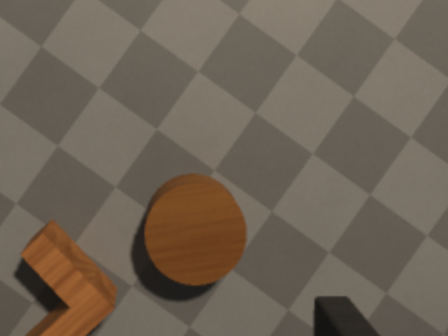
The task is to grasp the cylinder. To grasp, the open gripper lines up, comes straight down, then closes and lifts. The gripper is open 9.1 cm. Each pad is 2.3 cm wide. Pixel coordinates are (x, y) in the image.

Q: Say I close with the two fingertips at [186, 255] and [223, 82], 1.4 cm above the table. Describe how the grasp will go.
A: A finger hits the cylinder on the way in.
